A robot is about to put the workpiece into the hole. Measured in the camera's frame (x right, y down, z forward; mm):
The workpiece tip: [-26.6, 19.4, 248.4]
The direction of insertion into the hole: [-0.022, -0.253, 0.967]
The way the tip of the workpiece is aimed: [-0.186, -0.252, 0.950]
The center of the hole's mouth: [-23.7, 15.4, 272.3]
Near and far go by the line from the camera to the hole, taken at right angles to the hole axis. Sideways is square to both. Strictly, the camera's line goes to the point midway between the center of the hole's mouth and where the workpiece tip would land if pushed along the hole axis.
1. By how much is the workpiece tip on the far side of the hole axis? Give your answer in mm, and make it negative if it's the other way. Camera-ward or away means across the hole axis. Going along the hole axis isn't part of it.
-1.3

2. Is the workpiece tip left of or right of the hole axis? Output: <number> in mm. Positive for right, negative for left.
-3.8

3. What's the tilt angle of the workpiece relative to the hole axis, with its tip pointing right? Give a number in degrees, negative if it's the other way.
-9
